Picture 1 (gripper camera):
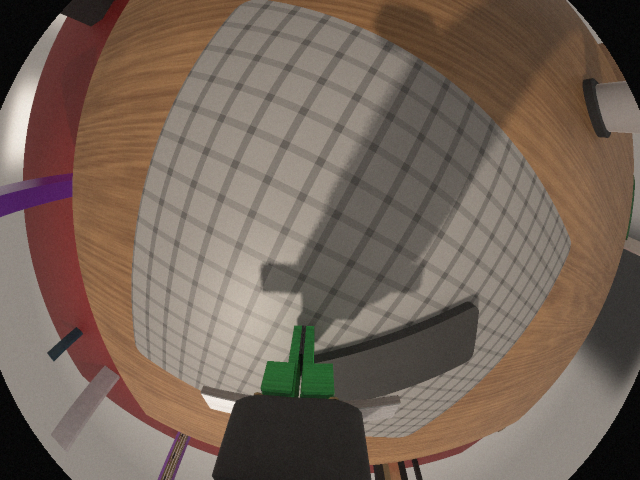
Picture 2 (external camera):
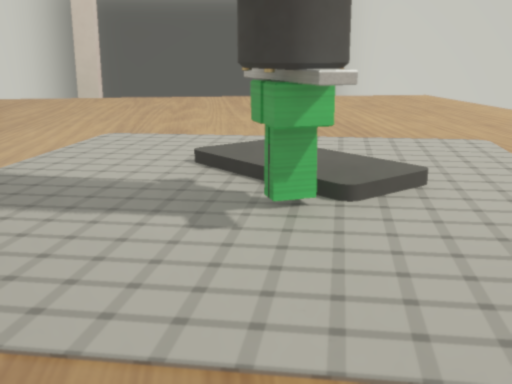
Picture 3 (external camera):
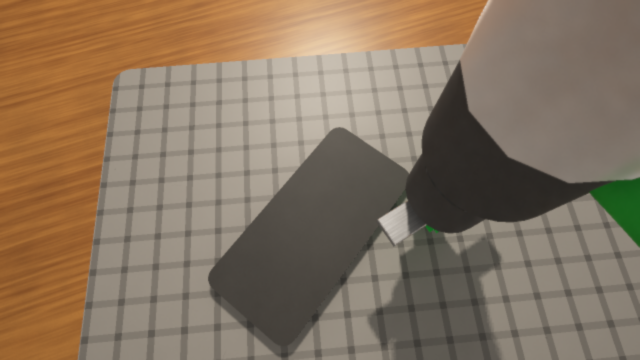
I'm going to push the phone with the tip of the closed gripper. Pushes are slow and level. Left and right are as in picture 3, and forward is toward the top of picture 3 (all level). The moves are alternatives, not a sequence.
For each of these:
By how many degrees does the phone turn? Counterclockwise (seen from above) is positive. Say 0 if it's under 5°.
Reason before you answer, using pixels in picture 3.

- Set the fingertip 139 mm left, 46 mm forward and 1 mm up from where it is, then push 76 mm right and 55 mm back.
Center of mass: (314, 226)
Path: (246, 158) to (343, 226)
Looking along the push, its line passes 13 mm left of the center of mass.
Pushing on the left turns it clockwise.
Answer: -33

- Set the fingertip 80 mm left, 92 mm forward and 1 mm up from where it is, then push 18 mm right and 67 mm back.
Center of mass: (314, 226)
Path: (320, 108) to (343, 183)
Looking along the push, its line passes 30 mm left of the center of mass.
Pushing on the left turns it clockwise.
Answer: -26

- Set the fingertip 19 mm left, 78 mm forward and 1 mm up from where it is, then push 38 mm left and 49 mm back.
Center of mass: (314, 226)
Path: (394, 122) to (350, 178)
Looking along the push, its line passes 1 mm right of the center of mass.
That leaves almost no lever to turn it.
Answer: 0
